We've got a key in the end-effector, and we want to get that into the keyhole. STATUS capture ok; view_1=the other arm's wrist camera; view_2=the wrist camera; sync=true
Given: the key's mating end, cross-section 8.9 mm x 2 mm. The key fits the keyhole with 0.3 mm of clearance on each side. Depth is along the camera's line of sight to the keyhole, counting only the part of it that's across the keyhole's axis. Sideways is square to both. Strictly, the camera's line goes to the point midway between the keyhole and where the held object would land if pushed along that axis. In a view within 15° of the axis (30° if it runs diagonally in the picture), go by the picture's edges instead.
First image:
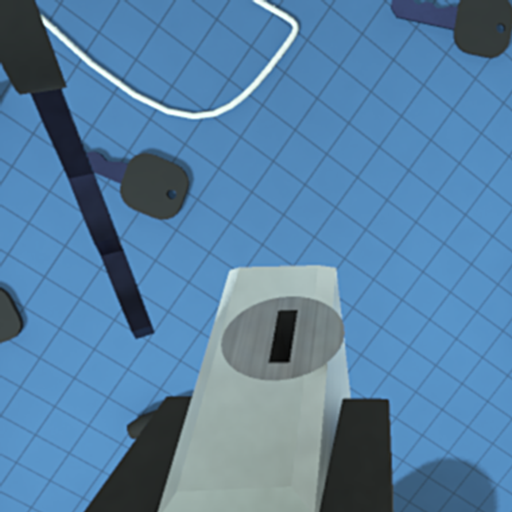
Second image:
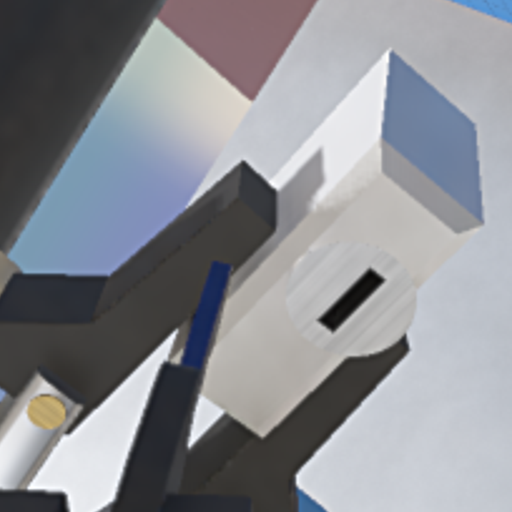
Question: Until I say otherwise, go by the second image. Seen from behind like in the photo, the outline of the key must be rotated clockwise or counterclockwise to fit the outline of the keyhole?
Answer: clockwise
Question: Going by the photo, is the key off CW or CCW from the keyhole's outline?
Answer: It's off 26.7° CCW.
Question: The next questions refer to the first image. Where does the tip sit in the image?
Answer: [142, 328]
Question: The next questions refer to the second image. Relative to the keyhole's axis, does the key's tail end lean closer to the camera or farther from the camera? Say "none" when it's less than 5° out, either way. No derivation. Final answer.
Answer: none
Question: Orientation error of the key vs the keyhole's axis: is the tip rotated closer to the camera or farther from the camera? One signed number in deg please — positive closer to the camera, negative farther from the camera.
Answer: 0.3
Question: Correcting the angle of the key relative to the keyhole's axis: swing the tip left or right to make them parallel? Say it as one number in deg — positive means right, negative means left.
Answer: 0.6
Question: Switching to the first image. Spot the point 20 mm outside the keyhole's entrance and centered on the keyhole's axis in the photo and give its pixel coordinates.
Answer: [254, 192]
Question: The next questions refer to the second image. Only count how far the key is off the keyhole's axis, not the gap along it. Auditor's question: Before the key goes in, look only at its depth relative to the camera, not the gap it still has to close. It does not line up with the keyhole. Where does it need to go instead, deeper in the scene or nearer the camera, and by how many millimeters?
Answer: Deeper in the scene, 2 mm
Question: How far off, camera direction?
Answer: 2 mm too close to the camera.
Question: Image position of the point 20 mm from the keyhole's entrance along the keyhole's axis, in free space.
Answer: [338, 401]
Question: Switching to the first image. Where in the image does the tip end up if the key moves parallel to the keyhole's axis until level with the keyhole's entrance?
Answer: [159, 368]
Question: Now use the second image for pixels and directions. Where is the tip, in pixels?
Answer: [219, 284]
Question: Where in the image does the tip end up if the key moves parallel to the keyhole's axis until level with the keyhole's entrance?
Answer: [228, 257]
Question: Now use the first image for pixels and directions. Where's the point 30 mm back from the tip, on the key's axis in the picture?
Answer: [26, 38]
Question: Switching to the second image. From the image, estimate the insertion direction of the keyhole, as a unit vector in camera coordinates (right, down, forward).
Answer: [0.01, -0.54, 0.84]
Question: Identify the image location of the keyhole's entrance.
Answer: [351, 300]
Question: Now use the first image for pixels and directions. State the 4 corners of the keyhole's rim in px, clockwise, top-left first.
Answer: [278, 310], [298, 310], [290, 363], [268, 363]
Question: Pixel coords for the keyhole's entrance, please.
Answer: [283, 335]
